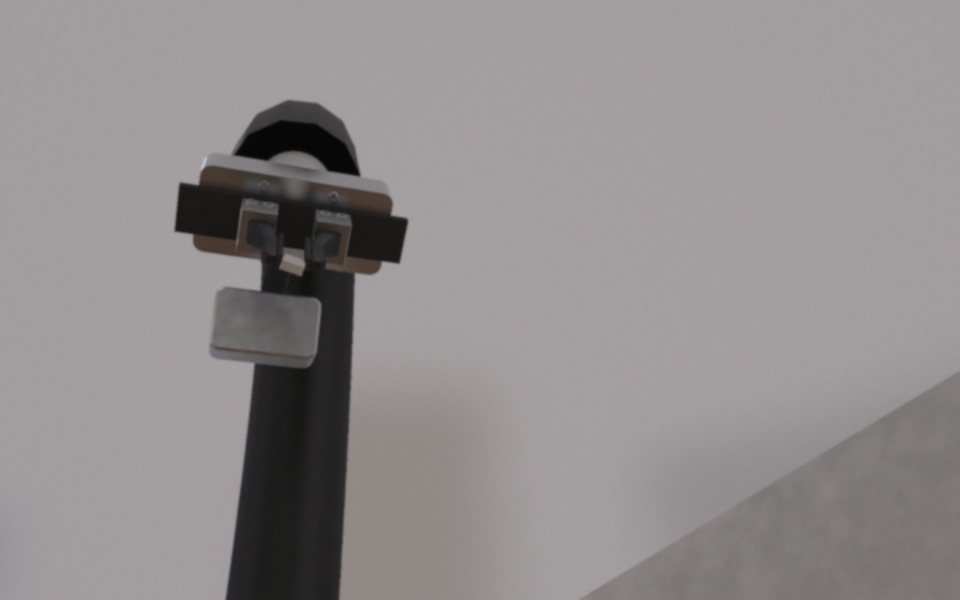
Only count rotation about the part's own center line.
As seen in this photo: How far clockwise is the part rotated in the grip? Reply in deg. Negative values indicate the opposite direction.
11
